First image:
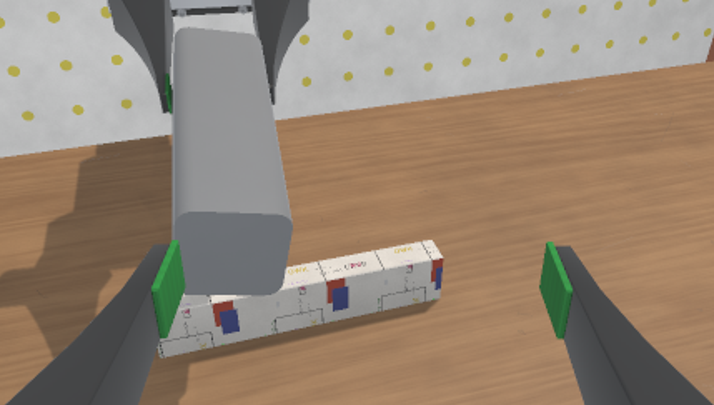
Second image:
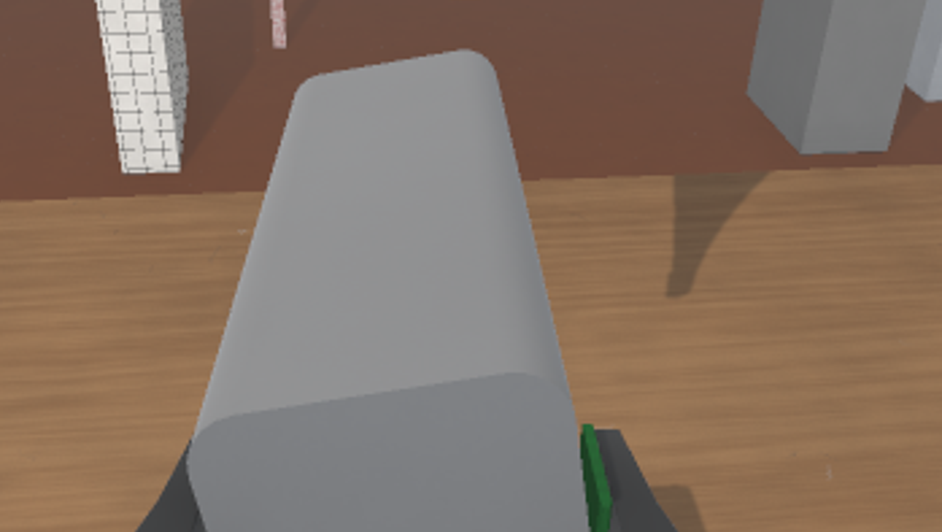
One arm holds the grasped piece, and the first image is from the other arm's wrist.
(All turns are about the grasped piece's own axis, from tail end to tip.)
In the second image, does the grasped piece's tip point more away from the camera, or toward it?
Away
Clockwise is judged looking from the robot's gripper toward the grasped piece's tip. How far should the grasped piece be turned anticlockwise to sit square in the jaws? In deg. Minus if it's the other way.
-10
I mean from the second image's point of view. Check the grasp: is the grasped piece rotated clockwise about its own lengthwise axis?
No
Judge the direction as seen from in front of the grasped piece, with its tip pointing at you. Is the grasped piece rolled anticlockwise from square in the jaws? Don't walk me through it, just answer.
No
